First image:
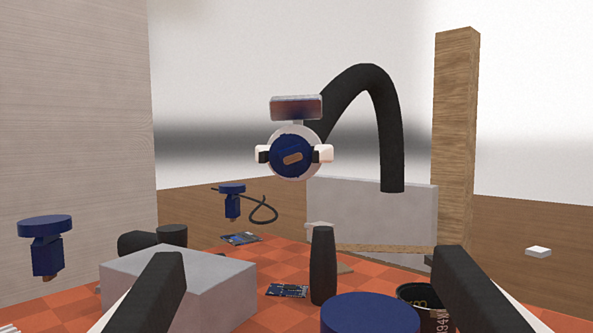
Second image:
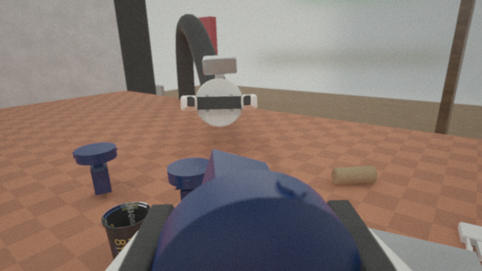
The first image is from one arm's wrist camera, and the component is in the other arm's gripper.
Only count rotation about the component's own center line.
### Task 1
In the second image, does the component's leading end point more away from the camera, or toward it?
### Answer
away
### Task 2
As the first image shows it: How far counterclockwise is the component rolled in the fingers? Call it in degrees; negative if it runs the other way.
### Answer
+19
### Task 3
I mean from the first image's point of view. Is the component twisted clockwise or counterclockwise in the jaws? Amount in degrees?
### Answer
counterclockwise, 19°
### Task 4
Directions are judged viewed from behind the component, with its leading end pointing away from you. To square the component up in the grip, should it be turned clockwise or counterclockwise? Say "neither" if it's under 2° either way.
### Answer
counterclockwise
